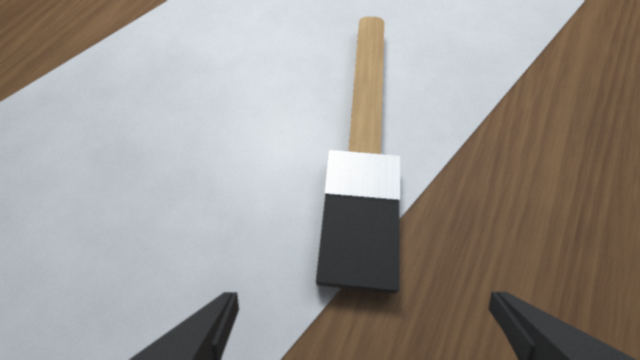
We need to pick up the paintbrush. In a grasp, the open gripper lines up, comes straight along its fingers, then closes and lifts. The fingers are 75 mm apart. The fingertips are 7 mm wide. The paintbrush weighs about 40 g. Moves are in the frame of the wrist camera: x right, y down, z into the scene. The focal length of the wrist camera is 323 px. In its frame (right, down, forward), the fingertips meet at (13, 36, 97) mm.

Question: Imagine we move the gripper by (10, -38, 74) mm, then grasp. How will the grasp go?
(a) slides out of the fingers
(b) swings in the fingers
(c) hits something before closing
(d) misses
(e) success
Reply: a

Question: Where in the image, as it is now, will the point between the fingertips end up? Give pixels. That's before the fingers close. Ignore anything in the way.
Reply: (363, 176)
